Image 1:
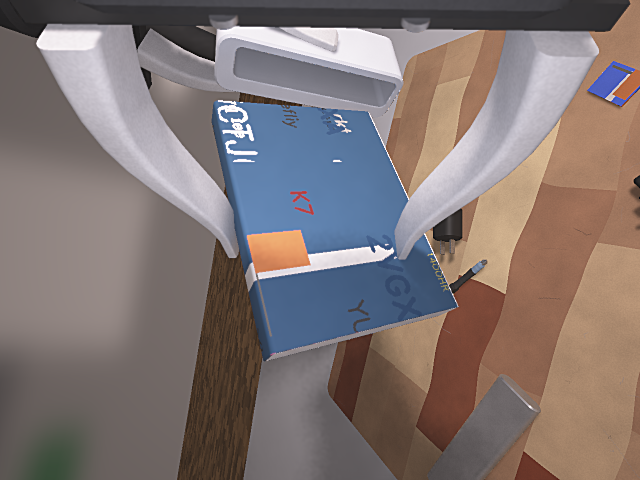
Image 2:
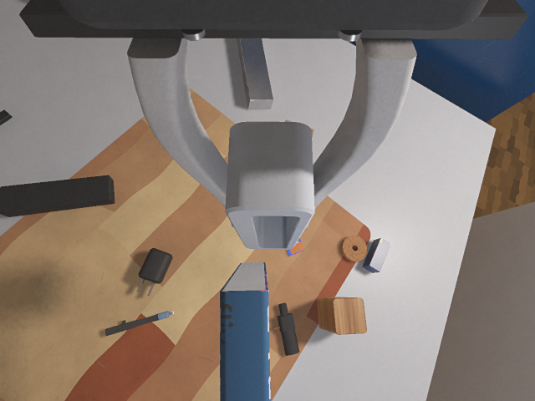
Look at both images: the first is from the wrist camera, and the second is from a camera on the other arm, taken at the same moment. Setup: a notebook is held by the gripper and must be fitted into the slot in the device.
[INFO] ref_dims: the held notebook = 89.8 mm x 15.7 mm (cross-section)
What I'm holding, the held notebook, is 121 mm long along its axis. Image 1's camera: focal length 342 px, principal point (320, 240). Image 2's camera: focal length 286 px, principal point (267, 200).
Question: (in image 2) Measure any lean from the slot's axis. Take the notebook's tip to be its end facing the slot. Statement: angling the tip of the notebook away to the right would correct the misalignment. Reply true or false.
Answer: true

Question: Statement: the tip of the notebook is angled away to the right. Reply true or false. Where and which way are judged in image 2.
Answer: false

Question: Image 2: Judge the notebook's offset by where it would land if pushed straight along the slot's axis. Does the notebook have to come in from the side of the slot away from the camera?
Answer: No

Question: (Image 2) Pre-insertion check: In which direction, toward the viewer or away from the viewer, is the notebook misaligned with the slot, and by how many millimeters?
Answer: Toward the viewer, 11.3 mm

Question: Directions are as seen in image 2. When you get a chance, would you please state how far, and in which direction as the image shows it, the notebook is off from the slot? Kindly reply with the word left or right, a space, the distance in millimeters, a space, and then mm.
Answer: left 11.7 mm

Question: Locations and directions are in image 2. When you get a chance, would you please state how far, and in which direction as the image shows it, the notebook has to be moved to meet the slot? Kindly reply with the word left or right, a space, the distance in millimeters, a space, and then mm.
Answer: right 11.7 mm

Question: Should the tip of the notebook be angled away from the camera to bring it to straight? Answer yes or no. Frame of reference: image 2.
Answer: yes
